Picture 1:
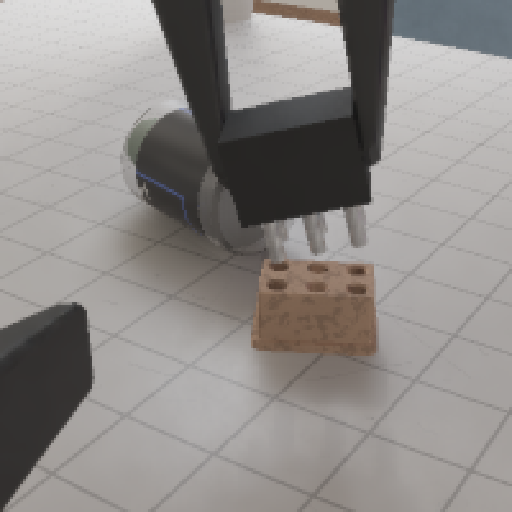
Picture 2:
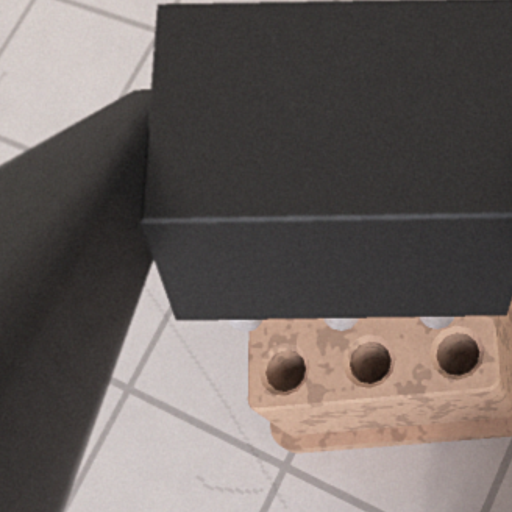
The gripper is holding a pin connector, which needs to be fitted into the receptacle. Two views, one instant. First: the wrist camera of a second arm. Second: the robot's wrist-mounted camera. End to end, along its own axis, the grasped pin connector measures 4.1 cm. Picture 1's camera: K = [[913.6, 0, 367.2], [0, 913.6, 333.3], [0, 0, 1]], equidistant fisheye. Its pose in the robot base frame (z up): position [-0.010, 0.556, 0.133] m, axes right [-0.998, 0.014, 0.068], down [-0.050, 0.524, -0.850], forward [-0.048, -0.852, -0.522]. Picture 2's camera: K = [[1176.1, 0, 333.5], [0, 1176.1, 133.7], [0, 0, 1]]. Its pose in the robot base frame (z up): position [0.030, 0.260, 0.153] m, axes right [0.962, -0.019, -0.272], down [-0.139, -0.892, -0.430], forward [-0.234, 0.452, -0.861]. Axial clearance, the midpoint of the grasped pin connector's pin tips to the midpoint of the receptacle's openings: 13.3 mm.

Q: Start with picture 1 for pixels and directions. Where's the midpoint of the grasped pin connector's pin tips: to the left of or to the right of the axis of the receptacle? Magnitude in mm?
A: 0 mm

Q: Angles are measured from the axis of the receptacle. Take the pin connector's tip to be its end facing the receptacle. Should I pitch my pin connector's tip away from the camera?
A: No.

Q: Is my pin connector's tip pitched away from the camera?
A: Yes.

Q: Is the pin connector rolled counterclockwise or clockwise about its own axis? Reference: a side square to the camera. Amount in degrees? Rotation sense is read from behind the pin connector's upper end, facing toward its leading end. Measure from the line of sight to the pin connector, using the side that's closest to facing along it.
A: 8° clockwise

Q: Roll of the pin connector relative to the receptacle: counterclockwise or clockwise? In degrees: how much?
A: 0°

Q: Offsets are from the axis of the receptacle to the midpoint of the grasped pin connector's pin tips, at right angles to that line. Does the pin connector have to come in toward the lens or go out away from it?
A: out

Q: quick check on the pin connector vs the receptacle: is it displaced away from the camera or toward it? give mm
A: toward the camera, 3 mm

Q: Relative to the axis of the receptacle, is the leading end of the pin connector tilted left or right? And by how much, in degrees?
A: 15° right

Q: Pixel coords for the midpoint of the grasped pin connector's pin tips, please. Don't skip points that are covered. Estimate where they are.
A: (319, 241)

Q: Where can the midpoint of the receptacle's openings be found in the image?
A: (317, 277)

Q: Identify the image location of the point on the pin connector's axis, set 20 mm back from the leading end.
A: (304, 181)

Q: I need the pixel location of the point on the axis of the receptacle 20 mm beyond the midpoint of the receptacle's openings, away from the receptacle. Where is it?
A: (320, 217)

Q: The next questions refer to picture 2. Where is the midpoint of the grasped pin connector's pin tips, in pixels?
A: (340, 268)

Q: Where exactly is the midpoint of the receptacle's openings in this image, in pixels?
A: (367, 318)

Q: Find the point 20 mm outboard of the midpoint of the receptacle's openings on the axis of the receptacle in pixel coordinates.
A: (327, 270)

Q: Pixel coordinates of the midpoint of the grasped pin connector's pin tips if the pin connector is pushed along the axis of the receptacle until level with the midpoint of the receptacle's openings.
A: (366, 300)

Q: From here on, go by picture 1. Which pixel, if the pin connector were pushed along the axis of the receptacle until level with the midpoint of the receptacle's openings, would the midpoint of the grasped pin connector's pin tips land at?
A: (317, 281)

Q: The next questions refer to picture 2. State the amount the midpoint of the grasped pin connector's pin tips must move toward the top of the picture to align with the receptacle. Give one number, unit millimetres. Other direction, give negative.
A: -3
